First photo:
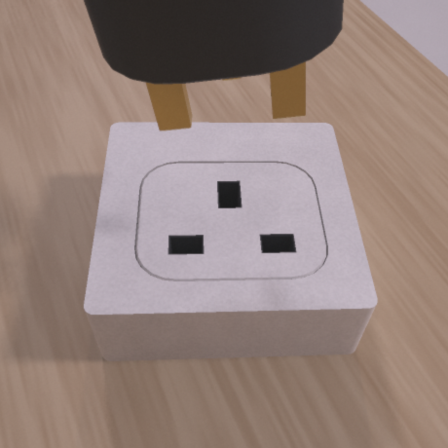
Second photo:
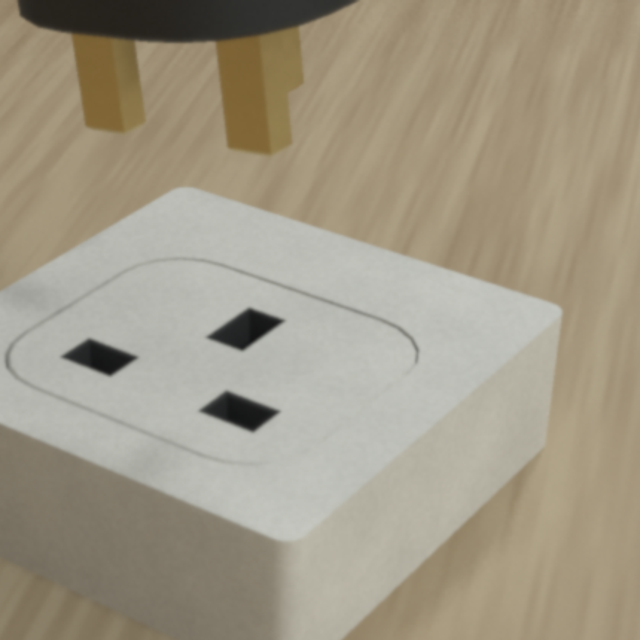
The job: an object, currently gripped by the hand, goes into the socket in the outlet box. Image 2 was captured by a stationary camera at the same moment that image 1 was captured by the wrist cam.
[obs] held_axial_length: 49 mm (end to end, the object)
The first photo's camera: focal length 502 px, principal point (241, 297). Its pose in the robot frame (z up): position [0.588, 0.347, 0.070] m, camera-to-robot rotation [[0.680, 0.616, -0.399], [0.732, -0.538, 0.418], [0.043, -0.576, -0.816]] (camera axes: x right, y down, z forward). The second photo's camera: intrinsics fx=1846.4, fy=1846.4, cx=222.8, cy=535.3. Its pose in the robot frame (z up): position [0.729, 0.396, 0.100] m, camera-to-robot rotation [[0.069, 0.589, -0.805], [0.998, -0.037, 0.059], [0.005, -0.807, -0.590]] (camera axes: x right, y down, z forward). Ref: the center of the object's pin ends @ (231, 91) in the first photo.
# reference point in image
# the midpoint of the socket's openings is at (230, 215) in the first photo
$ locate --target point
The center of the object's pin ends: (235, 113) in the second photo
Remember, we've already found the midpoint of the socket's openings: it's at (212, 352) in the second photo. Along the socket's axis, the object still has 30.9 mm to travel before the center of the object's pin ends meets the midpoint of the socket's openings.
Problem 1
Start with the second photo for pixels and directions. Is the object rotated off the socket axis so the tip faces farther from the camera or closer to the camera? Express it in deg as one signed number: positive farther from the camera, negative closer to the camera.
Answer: -6
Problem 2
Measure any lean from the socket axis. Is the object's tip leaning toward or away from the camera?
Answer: It's leaning toward the camera.
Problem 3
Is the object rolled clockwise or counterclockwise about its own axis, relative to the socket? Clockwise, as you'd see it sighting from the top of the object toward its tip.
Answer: Clockwise
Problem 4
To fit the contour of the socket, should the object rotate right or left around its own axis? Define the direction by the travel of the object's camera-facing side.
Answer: Right
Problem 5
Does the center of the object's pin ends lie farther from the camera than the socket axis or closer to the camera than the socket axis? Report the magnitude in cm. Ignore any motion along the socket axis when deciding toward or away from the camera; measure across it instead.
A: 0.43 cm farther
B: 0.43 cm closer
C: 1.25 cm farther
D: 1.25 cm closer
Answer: A
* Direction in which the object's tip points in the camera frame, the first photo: [0.11, 0.57, 0.81]
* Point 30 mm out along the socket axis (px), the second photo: (212, 134)
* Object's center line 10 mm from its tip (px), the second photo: (226, 31)
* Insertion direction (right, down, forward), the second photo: [0.00, 0.81, 0.59]
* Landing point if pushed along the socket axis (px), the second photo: (233, 335)
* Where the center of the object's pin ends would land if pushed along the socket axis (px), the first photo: (228, 201)
